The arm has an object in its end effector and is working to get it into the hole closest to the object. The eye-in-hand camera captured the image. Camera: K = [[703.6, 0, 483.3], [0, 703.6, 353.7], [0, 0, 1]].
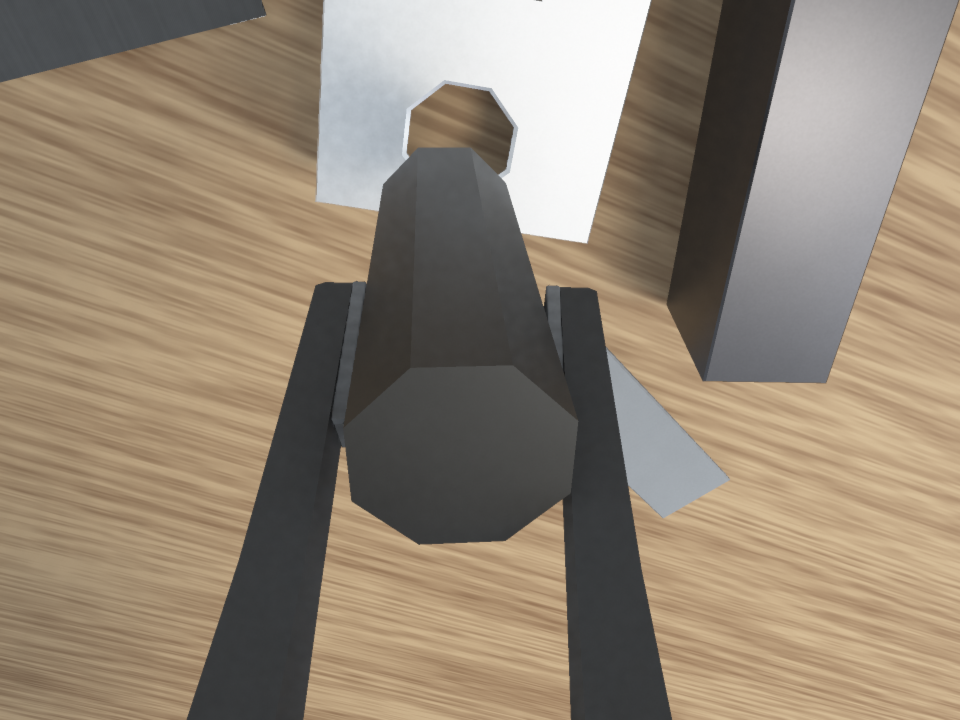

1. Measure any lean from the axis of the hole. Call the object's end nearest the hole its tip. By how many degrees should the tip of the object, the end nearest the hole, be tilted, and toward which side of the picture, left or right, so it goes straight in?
3° to the right

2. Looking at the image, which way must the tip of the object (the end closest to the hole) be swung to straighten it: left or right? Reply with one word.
right

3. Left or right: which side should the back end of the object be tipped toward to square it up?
Left

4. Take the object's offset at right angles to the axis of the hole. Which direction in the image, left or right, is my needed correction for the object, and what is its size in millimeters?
Right, 1.9 mm

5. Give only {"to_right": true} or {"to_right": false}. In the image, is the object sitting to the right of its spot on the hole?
{"to_right": false}

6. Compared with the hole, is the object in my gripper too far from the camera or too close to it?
It's too far from the camera.

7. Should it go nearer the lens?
Yes

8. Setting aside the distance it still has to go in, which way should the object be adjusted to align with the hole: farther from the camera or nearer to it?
Nearer
